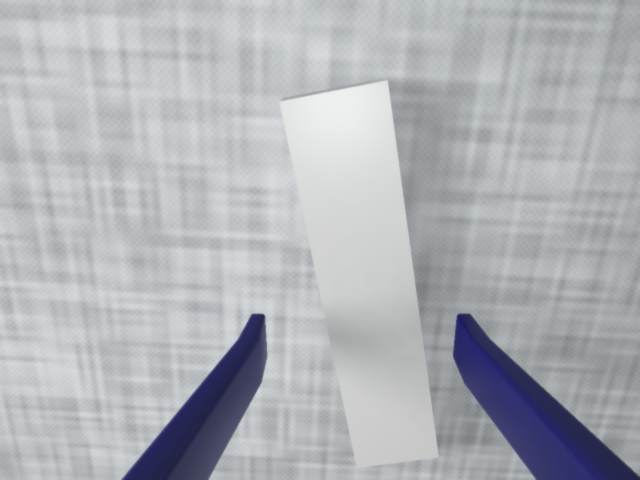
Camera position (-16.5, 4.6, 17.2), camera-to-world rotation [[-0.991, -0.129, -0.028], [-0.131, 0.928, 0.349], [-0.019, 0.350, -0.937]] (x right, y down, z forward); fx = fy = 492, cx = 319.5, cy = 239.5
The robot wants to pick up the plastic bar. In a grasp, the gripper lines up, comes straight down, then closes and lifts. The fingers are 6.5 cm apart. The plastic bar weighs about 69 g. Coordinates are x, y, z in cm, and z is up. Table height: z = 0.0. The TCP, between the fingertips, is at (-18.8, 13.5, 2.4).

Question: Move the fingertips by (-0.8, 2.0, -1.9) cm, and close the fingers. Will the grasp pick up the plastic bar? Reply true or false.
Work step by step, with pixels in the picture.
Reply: Open fingertips: (286, 355) and (451, 355)
Their height above the table: 0.5 cm
Way in: clear.
The fingers overlap it by 1.0 cm from their tips.
Width at the pads: 3.5 cm
Once gripped, the pads press on it about 5° from head-on.
Weight: about 69 g
Center of mass: (368, 293), 2.9 cm horizontally from the middle of where it's gripped
The pads can hold that.
Answer: true
